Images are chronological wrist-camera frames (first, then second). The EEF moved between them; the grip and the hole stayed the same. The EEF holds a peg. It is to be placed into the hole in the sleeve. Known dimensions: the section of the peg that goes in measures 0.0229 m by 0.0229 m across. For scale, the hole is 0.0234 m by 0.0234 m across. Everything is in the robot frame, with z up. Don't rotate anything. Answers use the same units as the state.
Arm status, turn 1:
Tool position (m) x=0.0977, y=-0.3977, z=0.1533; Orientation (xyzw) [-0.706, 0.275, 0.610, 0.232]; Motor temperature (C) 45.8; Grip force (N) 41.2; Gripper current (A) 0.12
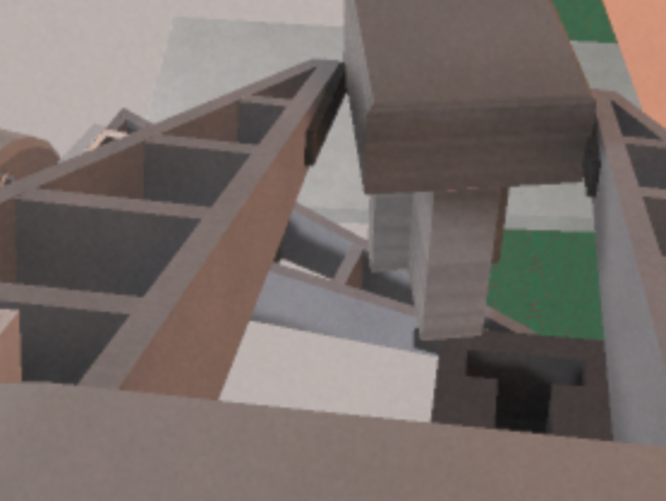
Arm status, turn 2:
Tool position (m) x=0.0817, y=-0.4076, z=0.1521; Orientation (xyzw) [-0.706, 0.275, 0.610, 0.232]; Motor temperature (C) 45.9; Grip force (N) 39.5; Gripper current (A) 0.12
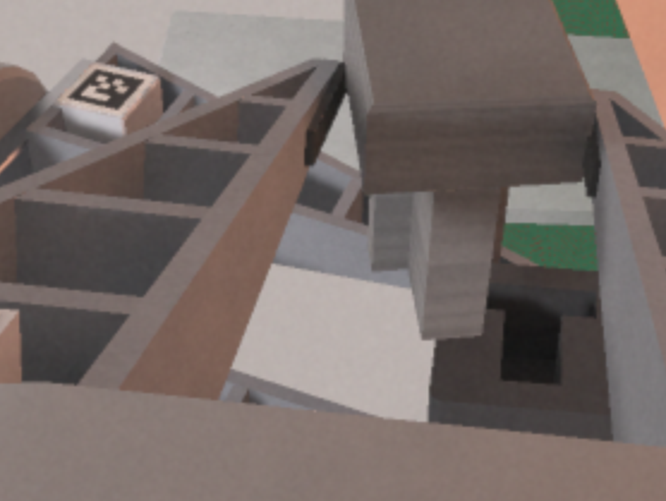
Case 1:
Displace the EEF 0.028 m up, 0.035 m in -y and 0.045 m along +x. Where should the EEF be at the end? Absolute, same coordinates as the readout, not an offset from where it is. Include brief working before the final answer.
Now at x=0.0817, y=-0.4076, z=0.1521
Move by x=0.0450, y=-0.0350, z=0.0280
x: 0.0817 + 0.0450 = 0.1267
y: -0.4076 - 0.0350 = -0.4426
z: 0.1521 + 0.0280 = 0.1801
Final answer: x=0.1267, y=-0.4426, z=0.1801

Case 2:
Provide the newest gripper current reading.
0.12 A
